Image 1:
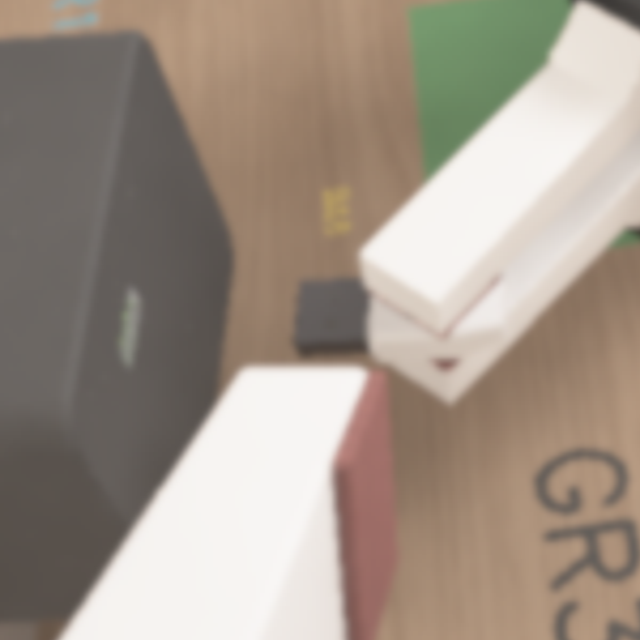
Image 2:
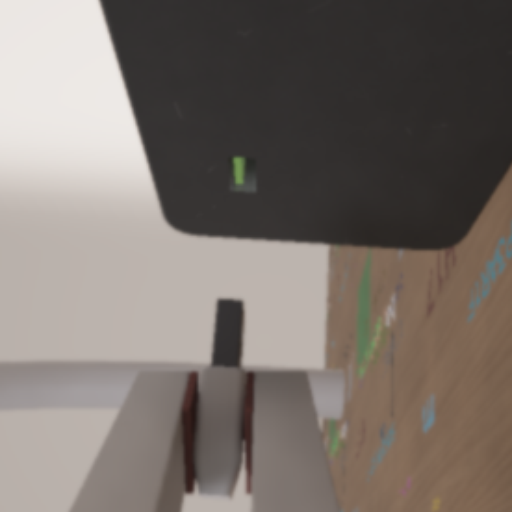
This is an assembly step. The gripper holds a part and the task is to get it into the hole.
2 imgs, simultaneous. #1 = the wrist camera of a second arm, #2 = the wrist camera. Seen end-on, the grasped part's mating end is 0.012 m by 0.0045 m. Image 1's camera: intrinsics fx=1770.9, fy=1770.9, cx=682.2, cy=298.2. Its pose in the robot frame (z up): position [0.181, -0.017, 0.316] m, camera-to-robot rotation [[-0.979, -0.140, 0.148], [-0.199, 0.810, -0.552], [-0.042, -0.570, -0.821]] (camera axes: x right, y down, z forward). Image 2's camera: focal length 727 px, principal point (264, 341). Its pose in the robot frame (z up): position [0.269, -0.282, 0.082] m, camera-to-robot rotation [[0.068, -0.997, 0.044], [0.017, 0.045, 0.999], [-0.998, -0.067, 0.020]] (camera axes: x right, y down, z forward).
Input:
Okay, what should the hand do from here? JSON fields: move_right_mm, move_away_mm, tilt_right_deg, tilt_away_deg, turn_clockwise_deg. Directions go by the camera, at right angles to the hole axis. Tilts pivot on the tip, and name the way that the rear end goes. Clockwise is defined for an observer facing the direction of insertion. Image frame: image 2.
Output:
{"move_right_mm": -0.1, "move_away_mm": 0.0, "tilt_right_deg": 0, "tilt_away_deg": 0, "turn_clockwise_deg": 0}

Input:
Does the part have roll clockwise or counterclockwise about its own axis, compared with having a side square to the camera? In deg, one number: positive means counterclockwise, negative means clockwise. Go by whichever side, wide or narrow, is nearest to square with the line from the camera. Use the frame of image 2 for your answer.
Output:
4.0

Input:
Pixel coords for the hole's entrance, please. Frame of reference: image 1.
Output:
(130, 328)

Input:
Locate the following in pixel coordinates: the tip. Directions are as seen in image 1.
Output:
(298, 319)

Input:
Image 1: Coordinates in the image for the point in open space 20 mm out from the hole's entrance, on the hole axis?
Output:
(258, 320)

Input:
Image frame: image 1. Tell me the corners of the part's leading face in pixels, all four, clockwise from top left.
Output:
(298, 279), (304, 295), (298, 359), (292, 343)

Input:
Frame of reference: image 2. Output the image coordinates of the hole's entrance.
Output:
(242, 175)

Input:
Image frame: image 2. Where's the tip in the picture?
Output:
(231, 310)

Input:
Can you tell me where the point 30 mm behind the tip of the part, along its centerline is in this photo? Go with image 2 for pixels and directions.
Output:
(216, 483)

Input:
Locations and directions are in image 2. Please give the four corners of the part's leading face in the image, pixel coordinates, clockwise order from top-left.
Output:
(216, 297), (243, 299), (245, 321), (220, 319)

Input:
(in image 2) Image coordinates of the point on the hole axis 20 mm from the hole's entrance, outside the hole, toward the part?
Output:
(234, 276)

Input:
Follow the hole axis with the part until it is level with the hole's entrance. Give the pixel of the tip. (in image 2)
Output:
(243, 175)

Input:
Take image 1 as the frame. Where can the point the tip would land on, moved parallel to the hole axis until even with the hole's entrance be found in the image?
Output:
(130, 328)
